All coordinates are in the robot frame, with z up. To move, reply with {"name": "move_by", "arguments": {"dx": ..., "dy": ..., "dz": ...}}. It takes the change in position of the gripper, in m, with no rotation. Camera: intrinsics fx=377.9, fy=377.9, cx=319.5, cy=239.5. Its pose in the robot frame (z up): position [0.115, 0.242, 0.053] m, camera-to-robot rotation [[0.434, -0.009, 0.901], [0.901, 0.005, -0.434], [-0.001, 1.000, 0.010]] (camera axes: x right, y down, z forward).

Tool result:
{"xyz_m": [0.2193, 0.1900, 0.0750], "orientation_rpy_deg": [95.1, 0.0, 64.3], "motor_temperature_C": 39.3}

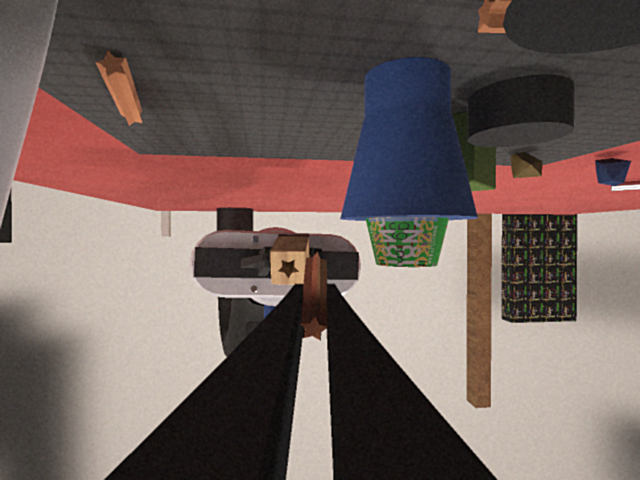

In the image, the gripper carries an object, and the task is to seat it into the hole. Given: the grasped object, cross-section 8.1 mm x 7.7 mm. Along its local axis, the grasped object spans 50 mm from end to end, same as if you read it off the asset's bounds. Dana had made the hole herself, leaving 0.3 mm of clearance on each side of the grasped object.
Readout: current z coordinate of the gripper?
0.0750 m
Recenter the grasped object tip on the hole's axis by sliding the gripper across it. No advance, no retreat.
{"name": "move_by", "arguments": {"dx": -0.0032, "dy": -0.0116, "dz": 0.0053}}
